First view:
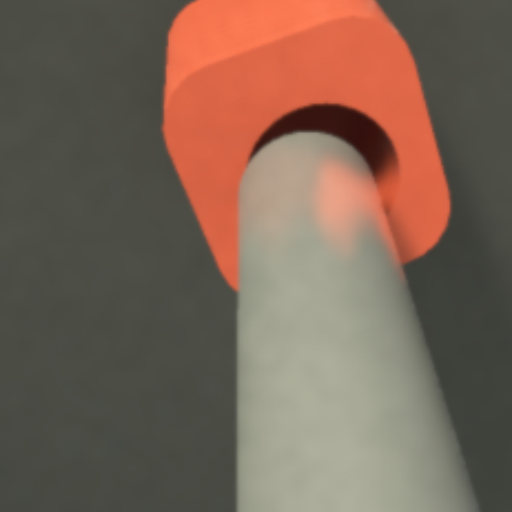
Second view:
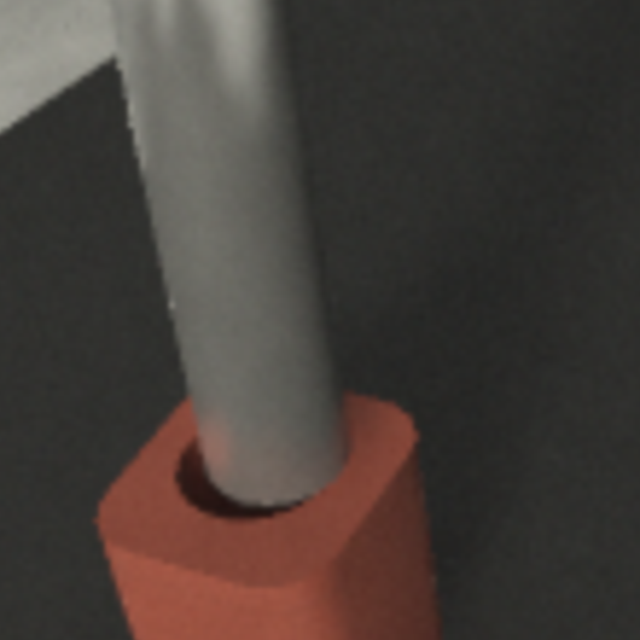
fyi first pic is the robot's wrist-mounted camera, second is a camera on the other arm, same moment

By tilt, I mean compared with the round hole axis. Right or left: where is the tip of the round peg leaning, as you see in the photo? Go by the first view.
right
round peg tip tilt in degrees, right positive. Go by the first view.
2
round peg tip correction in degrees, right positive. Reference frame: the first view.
-2
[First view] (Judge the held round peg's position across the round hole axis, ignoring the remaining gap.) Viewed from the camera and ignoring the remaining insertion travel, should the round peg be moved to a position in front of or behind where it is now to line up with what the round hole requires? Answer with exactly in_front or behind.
in_front
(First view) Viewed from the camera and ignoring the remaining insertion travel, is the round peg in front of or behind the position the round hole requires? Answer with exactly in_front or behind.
behind
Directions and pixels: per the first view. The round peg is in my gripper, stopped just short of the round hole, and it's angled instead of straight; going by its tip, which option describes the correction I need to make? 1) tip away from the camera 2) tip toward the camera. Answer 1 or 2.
2
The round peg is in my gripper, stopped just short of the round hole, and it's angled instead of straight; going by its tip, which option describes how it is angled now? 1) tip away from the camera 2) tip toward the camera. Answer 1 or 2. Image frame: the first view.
1
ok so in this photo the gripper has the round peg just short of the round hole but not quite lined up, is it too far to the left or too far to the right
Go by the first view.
too far to the left
